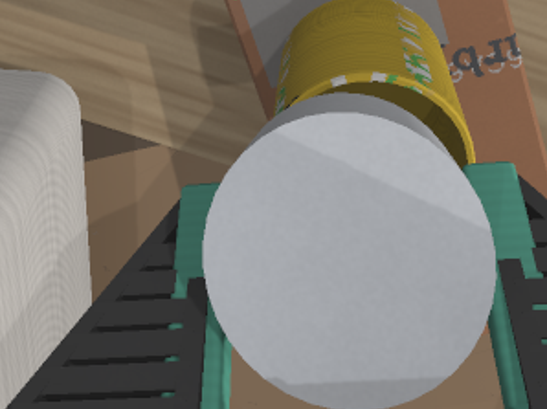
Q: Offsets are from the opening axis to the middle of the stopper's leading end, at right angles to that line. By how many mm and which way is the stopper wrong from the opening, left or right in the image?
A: 3.6 mm left
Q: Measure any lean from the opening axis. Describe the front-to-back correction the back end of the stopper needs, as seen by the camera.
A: Leaning away from the camera
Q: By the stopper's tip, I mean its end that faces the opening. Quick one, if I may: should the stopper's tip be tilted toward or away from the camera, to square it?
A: Toward
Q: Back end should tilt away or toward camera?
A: away
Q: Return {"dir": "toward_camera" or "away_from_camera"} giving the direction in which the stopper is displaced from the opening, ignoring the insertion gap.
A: {"dir": "toward_camera"}
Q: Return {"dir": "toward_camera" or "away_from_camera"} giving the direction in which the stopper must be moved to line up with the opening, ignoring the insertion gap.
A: {"dir": "away_from_camera"}
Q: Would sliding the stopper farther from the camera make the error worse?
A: No
